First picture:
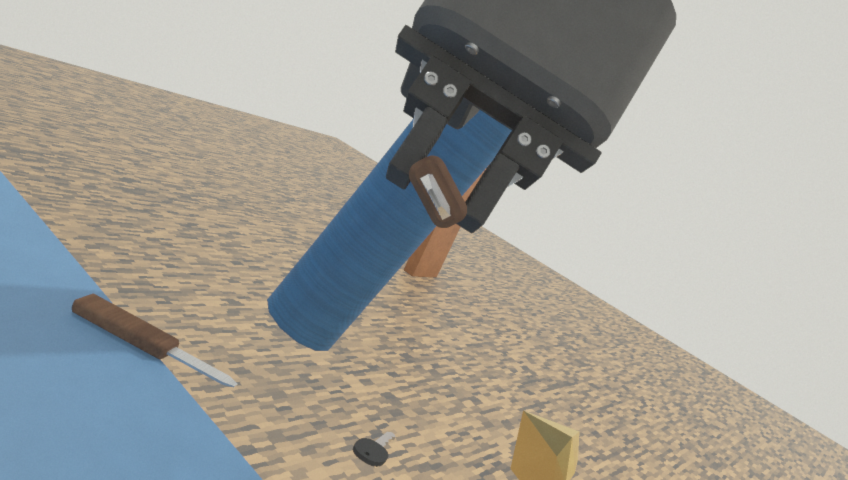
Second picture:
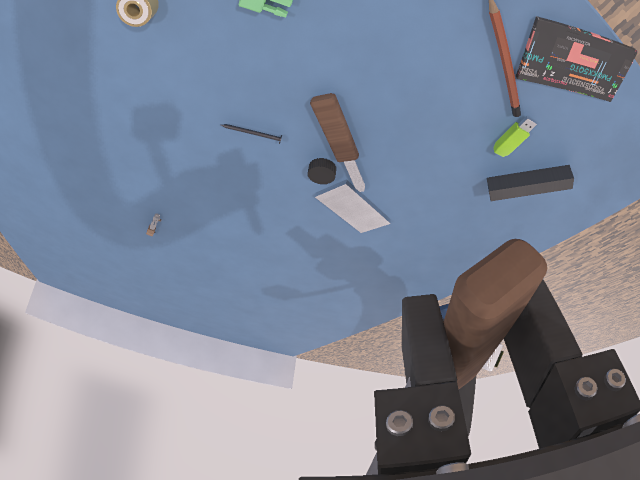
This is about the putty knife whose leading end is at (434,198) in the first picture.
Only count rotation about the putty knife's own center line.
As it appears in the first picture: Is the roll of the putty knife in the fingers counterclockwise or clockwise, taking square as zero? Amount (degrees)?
Clockwise, 29°

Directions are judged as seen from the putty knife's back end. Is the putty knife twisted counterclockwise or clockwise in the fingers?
Counterclockwise
